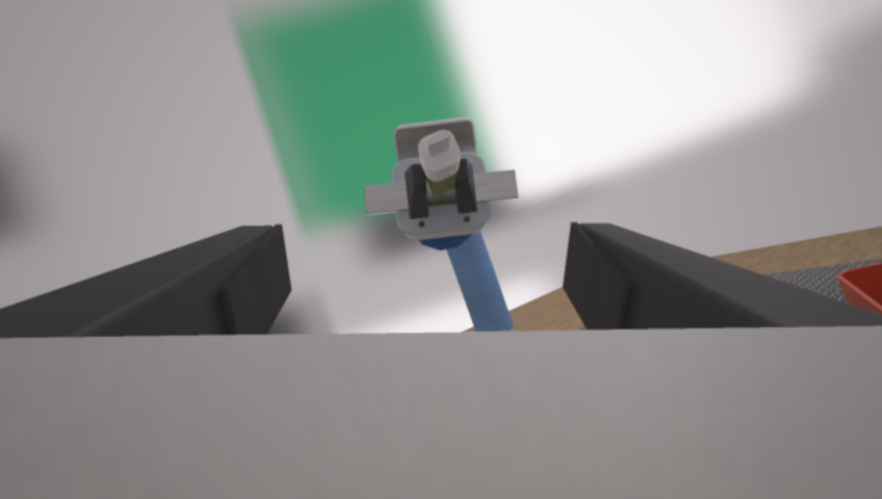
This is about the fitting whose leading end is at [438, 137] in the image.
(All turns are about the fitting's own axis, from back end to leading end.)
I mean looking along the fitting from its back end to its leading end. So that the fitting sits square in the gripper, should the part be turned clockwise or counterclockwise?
Counterclockwise
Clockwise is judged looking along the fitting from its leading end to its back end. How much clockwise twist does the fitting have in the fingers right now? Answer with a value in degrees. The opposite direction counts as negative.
-17
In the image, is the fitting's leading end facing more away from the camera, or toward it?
Toward
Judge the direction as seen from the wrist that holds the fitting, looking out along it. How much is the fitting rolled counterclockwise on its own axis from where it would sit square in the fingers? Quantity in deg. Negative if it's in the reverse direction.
-17
